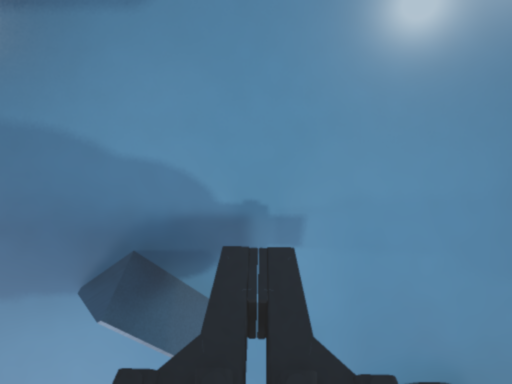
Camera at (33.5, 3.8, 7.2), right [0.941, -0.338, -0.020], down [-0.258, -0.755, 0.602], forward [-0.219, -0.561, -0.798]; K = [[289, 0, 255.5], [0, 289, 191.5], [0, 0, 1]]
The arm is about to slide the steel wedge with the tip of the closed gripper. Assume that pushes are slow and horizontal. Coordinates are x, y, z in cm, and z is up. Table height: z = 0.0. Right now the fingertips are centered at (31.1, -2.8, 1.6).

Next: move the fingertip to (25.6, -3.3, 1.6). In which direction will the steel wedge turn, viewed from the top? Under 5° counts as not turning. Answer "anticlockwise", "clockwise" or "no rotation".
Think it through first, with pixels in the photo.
The push goes from (258, 267) to (116, 306).
In the photo, it goes mostly left.
The center of mass is at (149, 311). Projected to the push's height, it's at (143, 327).
The push's line passes above the center of mass.
Pushing left, above the center of mass, turns it counterclockwise.
Answer: anticlockwise
